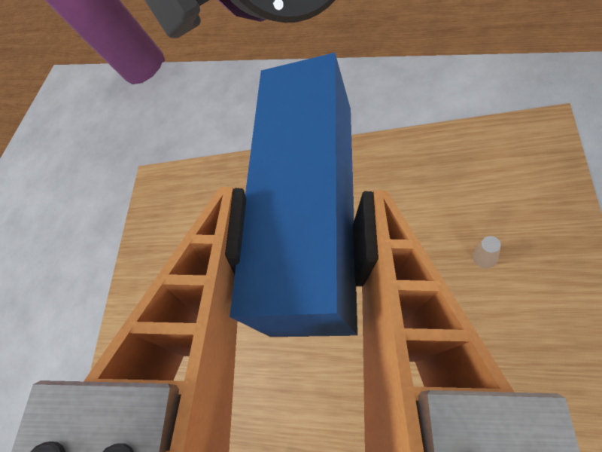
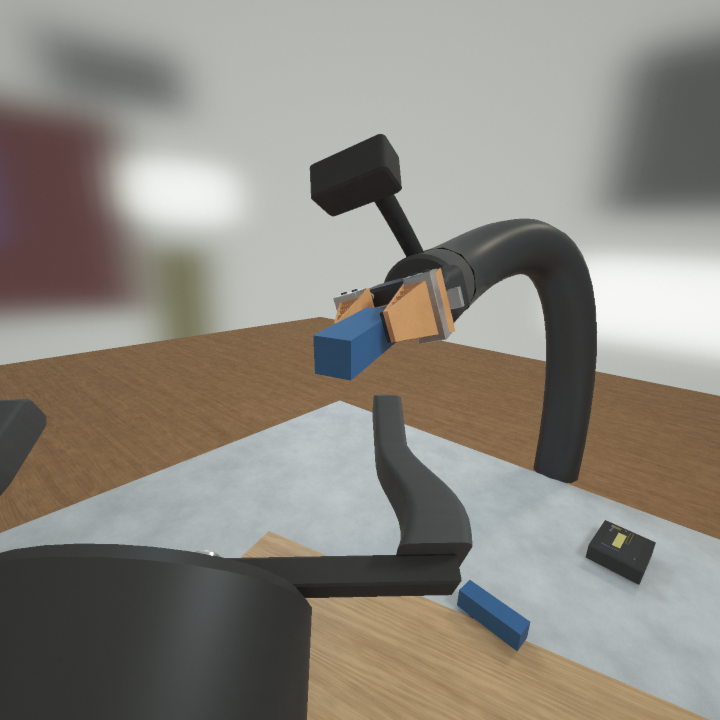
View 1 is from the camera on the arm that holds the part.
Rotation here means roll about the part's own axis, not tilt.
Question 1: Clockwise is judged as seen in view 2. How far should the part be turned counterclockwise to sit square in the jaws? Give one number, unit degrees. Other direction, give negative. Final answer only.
18.2
